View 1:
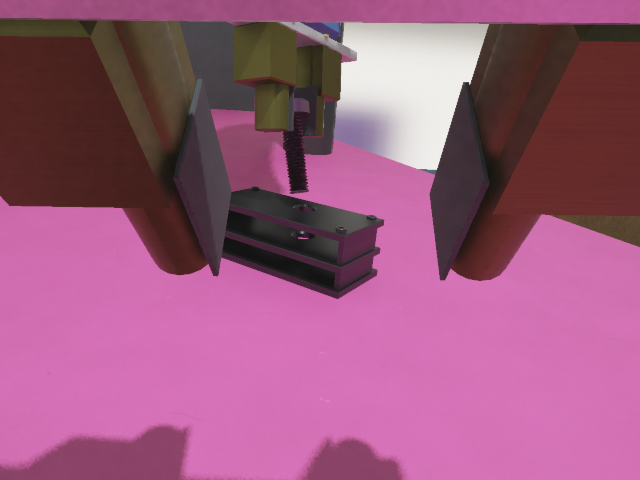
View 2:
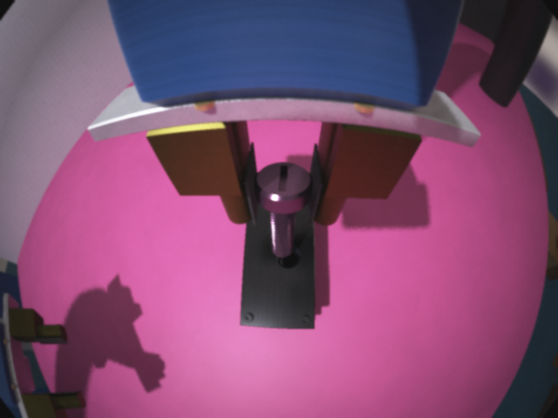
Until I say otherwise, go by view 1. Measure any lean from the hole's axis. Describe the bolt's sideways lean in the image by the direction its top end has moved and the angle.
Left, 11°
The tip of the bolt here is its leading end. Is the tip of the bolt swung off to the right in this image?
Yes.
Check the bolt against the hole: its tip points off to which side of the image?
Right
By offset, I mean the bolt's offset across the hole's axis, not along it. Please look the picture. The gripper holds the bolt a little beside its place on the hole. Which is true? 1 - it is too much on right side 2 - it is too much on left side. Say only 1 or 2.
2
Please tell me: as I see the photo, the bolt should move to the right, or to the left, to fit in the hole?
To the right
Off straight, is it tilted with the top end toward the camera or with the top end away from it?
Top away
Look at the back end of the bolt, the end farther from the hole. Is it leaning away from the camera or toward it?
Away
